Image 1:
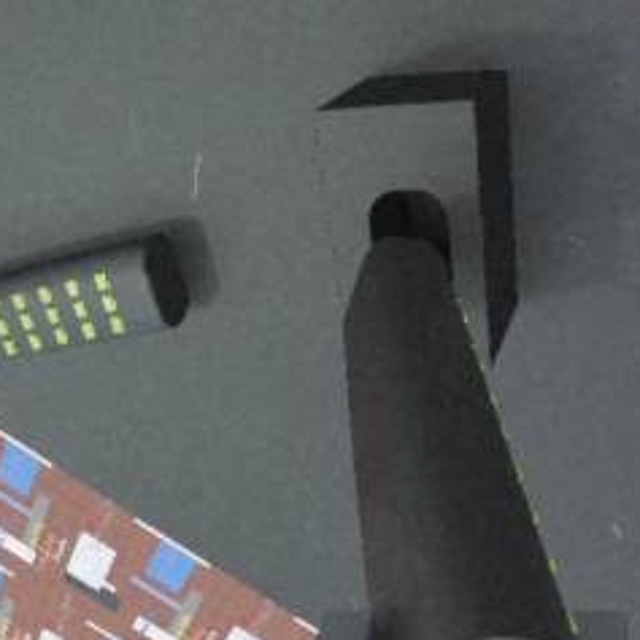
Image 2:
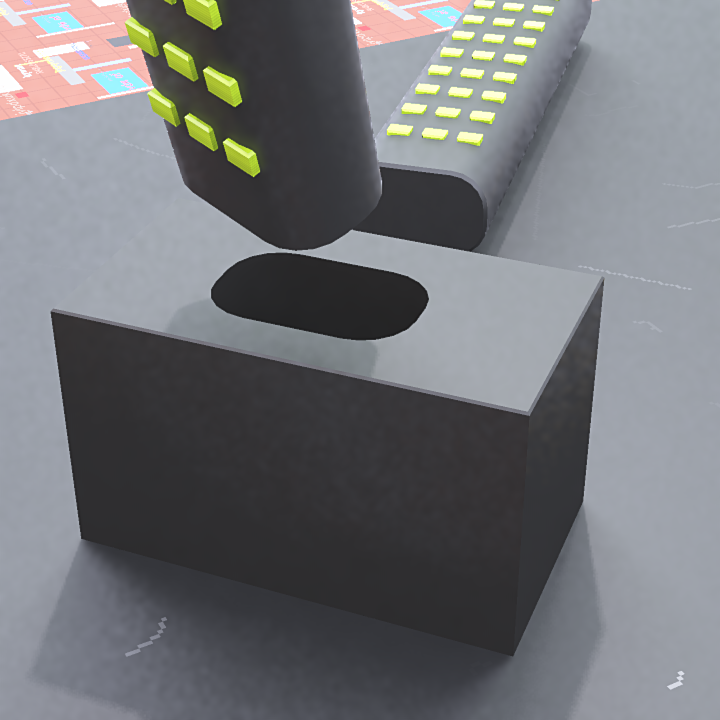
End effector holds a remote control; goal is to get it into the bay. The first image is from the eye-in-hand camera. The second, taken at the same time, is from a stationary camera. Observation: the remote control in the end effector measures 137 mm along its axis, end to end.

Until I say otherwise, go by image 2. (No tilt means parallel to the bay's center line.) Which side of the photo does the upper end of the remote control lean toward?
The left.
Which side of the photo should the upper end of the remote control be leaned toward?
The right.
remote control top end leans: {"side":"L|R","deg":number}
{"side":"L","deg":8.3}
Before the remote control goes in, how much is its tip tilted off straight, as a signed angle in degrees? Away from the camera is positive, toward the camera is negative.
+18.3°
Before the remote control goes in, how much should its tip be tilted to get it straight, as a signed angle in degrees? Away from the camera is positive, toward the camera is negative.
-18.3°
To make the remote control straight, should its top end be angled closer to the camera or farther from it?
It should be angled farther from the camera.
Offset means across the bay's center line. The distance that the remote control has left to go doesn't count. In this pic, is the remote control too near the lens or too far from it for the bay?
Too far
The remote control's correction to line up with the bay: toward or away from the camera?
Toward
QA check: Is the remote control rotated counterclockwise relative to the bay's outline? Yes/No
No
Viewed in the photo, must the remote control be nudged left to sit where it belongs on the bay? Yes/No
No
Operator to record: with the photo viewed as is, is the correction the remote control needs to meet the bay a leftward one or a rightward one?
Rightward
